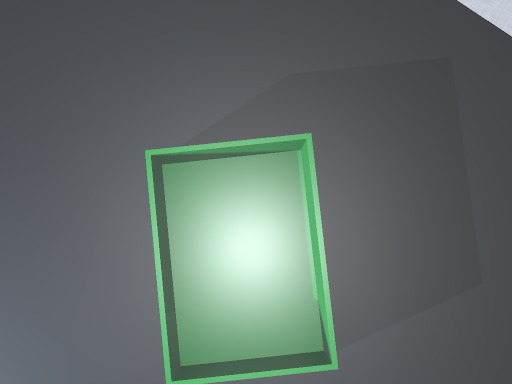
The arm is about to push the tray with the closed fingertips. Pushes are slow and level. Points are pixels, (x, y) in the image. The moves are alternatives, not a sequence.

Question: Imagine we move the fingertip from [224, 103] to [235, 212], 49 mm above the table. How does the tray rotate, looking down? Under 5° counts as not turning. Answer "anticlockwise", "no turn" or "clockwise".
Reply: no turn

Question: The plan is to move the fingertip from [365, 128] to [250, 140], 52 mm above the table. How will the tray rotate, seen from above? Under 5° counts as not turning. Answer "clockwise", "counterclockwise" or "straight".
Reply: counterclockwise

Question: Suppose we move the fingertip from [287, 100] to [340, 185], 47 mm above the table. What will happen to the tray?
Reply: It slides, and turns clockwise by about 20° (seen from above).

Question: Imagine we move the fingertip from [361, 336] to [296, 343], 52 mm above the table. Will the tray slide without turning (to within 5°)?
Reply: No

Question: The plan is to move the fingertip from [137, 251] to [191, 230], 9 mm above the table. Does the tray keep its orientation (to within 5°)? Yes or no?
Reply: No
